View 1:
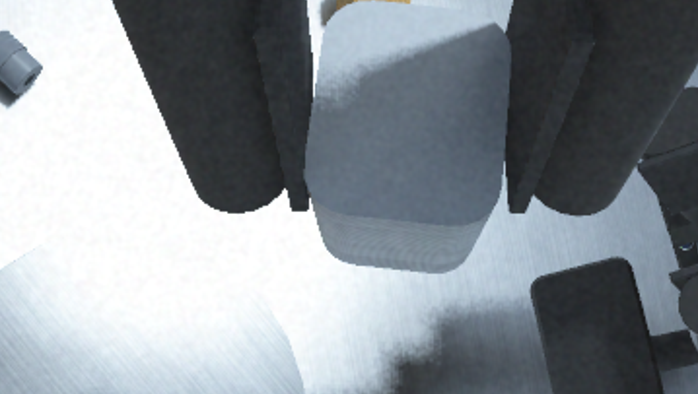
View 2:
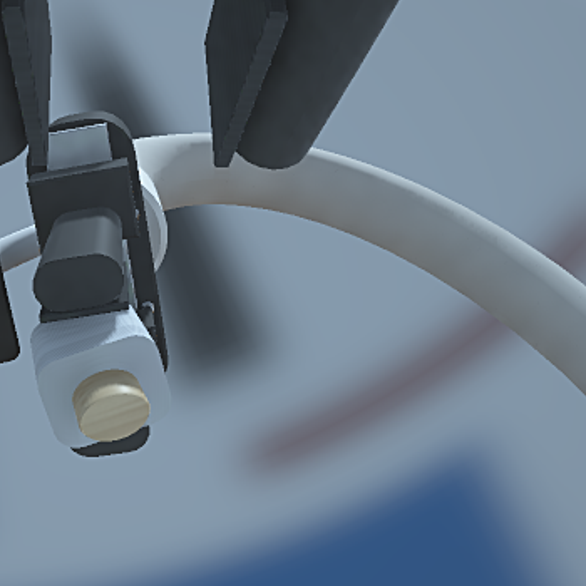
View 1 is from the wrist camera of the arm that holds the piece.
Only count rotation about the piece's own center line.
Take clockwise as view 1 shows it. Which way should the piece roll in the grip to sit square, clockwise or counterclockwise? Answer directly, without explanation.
Counterclockwise

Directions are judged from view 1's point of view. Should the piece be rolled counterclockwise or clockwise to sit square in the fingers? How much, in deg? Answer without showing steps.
6.3 degrees counterclockwise

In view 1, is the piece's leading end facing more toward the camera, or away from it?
Away
